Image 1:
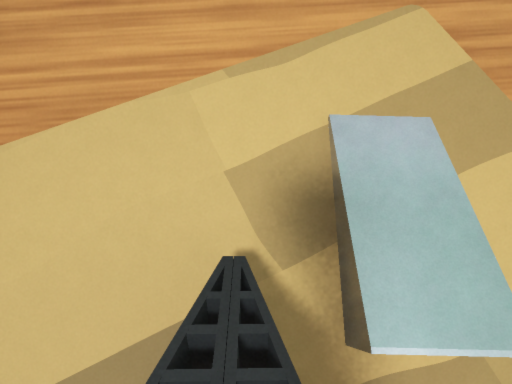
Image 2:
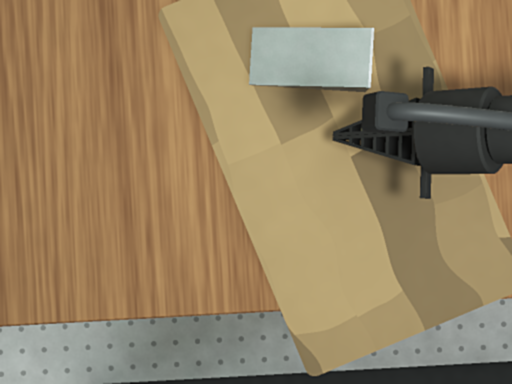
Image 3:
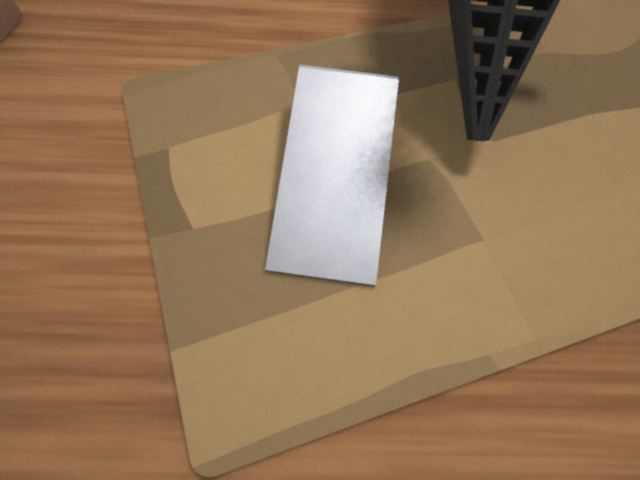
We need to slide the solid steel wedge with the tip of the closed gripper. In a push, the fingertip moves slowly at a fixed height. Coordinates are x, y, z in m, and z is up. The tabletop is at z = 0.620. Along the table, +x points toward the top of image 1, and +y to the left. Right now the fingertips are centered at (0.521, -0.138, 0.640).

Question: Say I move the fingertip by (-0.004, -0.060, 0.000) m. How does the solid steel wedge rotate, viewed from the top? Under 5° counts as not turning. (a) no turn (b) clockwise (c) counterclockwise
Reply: c

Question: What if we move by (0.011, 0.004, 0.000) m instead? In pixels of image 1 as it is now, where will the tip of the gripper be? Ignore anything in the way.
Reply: (224, 239)

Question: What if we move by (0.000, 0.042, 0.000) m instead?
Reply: (128, 266)

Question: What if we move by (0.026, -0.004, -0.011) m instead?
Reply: (246, 213)

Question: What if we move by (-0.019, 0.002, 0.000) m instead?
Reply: (227, 318)
